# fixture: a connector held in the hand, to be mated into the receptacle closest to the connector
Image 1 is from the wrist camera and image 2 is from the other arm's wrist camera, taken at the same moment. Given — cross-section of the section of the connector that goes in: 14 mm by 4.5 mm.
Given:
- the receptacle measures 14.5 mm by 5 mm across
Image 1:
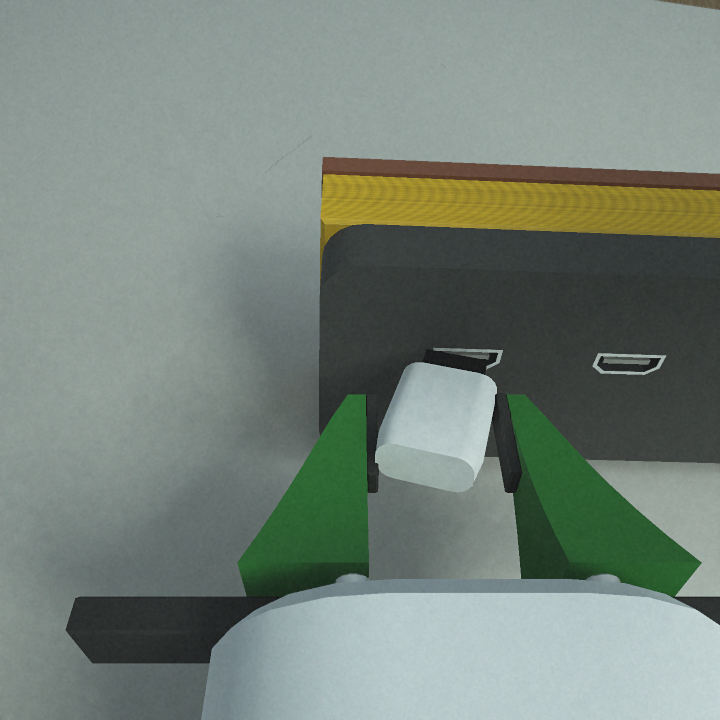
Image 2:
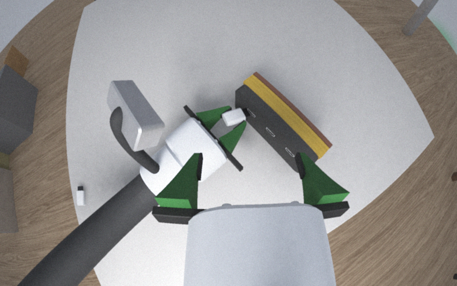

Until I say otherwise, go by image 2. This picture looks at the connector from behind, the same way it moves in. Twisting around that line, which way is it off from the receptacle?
Counterclockwise.
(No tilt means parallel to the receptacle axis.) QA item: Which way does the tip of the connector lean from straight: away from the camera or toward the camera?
The tip leans 5° away from the camera.
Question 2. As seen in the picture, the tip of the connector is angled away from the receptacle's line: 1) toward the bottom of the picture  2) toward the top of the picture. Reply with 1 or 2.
1
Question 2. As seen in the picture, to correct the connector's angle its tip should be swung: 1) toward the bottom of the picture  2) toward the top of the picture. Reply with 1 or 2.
2
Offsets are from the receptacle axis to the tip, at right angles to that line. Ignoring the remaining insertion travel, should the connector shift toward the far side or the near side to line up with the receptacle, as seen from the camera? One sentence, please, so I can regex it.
It should shift toward the far side.
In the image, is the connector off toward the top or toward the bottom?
Top
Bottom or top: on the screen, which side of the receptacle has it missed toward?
top
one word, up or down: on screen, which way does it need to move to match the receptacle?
down
